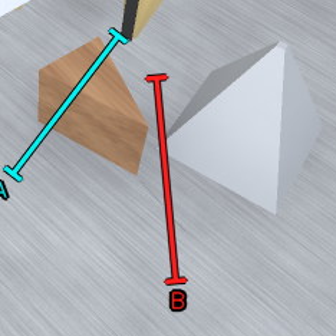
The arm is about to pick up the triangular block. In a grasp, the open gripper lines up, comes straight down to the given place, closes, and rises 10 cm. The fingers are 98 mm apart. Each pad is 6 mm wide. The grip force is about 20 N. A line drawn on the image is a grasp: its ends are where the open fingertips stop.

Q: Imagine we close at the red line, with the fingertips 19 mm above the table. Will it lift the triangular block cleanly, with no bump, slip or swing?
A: No
